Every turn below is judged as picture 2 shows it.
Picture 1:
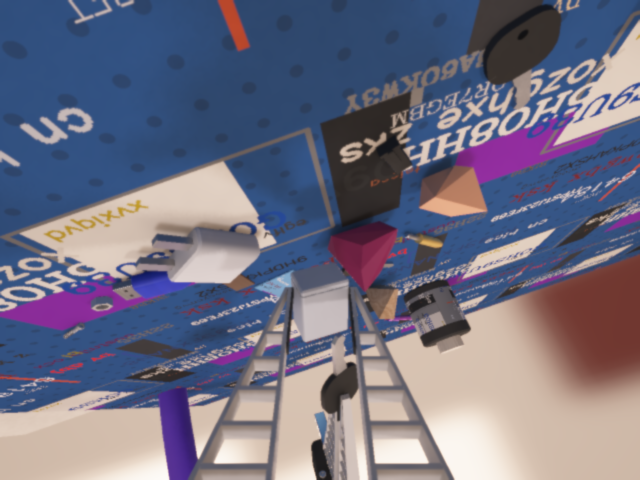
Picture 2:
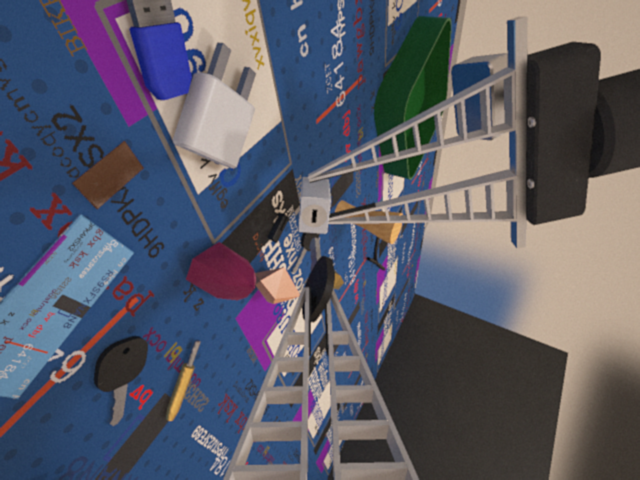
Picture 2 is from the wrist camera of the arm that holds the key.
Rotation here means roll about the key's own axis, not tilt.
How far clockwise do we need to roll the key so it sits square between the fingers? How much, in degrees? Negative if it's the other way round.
-25
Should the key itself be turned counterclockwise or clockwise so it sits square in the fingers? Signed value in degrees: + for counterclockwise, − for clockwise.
25
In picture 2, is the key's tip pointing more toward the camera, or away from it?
Away
